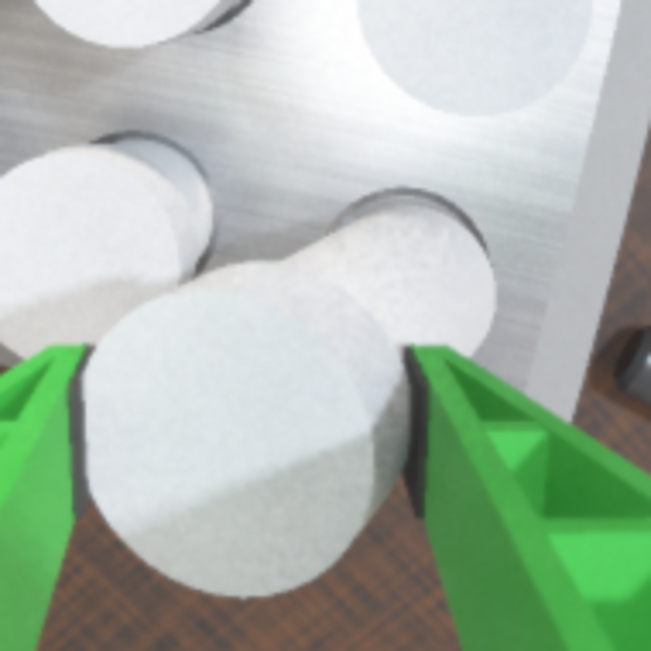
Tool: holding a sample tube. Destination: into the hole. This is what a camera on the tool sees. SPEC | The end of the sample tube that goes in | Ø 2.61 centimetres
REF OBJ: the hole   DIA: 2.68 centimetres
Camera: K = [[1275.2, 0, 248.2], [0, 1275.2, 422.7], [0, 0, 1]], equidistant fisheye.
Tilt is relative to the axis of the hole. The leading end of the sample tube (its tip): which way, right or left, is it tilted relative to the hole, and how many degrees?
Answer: Right, 14°

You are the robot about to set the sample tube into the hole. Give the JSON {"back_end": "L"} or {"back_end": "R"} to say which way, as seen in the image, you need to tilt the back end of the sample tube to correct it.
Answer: {"back_end": "R"}

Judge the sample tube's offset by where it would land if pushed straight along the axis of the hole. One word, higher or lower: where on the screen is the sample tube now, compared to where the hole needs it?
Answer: higher

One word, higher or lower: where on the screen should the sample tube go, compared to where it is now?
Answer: lower

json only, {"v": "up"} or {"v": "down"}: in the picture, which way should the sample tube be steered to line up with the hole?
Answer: {"v": "down"}

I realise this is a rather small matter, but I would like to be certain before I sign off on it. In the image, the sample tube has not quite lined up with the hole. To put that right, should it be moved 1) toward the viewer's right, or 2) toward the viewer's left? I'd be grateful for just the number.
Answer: 2

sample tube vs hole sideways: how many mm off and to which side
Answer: 1.5 mm, right

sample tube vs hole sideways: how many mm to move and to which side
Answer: 1.5 mm, left
